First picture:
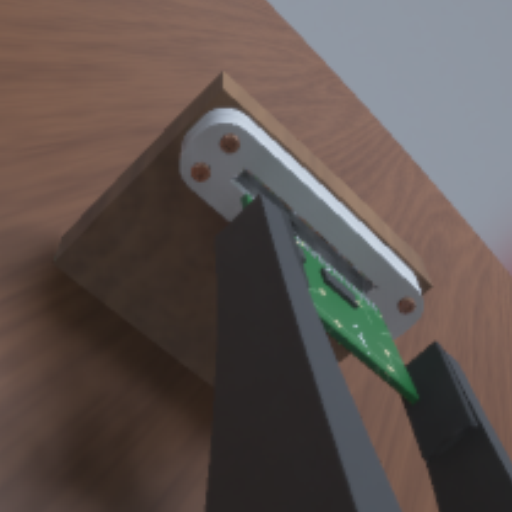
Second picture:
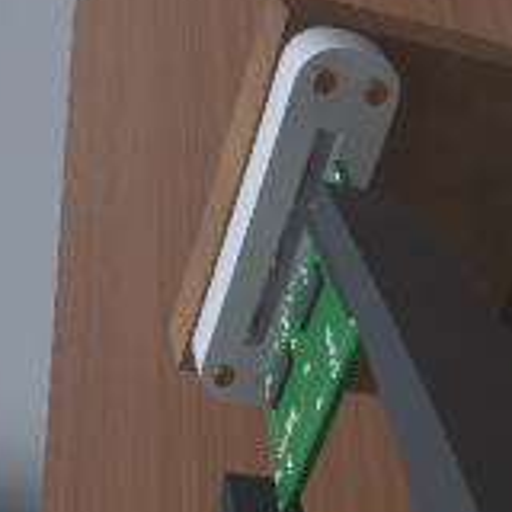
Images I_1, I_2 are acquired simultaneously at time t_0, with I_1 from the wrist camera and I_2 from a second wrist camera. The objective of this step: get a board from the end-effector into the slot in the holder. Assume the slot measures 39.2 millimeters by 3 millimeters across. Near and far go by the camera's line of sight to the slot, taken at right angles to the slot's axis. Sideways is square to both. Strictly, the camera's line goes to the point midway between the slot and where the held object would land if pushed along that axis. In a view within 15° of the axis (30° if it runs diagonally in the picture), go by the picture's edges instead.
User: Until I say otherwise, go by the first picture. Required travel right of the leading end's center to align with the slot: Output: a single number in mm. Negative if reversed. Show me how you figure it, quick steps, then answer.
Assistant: Leading end at [312, 254], slot at [307, 236]
Gap along the axis ≈ 7.3 mm
Pushed straight in, it lands at [308, 237]
Its miss has a component of 0.8 px right
Scale that way ≈ 4.85 px/mm
Offset = 0.8 / 4.85 = 0.2 mm
Answer: -0.2
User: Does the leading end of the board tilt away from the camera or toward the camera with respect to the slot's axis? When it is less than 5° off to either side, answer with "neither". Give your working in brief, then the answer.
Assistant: If it were straight, the board would be seen about 30° from end-on
It's seen about 27° from end-on
Its back end leans 30 - 27 = 3° toward the camera, so its leading end points away from the camera
Answer: neither
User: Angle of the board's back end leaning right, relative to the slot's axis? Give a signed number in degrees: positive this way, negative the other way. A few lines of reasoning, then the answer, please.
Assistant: Leading end at [312, 254]
30 mm back along its center line: [340, 331]
If it were straight, that would be at [328, 342]
The difference has a component of 13.9 px right
At about 5.97 px/mm, that's 13.9 / 5.97 = 2.3 mm
Its back end leans asin(2.3 / 30) = 4° that way, so its leading end points left
Answer: 4
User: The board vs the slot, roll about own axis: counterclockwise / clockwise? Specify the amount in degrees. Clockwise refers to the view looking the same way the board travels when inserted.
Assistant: Counterclockwise, 1°
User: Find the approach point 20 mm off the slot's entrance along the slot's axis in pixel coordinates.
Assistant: [317, 287]
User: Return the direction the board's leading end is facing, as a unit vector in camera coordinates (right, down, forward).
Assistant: [0.01, -0.42, 0.91]
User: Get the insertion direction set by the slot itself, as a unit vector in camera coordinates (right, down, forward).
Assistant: [0.07, -0.49, 0.87]
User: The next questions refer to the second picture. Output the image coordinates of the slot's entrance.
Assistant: [290, 246]
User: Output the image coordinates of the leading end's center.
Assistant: [300, 270]
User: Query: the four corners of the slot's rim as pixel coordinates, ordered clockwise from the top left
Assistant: [320, 132], [338, 136], [263, 348], [246, 346]
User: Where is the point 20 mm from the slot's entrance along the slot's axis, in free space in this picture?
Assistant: [319, 319]
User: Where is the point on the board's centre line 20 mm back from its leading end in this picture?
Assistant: [318, 347]
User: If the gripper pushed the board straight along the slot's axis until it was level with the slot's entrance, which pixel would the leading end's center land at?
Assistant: [290, 245]
